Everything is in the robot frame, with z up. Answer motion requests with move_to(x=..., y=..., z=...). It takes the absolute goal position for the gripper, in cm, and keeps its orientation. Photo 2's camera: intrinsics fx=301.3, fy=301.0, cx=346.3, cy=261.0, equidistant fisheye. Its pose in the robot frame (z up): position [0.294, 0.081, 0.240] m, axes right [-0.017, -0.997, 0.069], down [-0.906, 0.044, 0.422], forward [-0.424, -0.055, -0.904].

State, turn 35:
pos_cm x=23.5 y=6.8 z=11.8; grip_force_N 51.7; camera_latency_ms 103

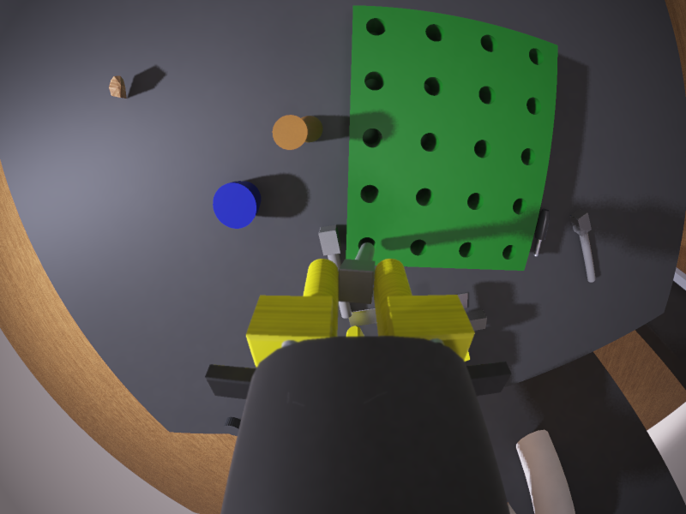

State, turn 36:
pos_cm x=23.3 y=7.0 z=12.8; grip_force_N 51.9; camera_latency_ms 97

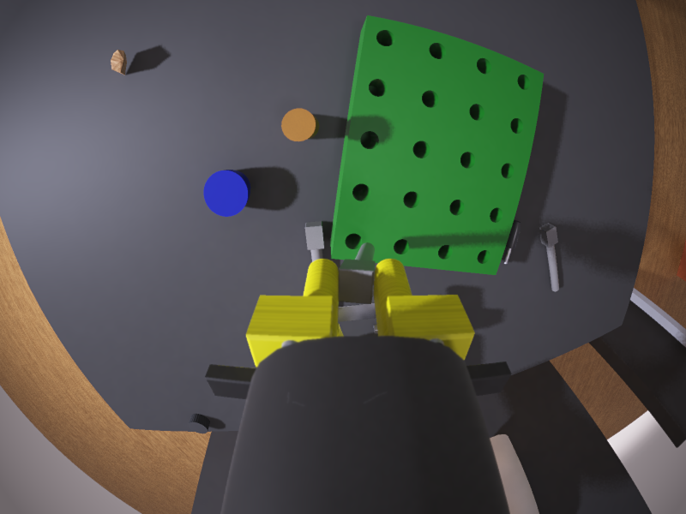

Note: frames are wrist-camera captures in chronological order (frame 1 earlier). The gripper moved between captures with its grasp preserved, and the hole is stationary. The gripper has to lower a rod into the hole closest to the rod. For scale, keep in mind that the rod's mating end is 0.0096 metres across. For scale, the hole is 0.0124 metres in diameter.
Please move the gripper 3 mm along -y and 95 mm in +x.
move_to(x=32.8, y=6.7, z=12.8)
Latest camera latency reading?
97 ms
